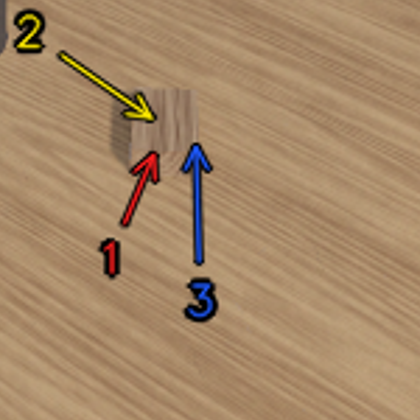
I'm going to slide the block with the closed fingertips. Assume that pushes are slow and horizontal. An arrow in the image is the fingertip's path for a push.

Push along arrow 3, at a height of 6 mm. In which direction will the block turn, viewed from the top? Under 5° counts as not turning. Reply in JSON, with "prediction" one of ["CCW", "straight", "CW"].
{"prediction": "CCW"}
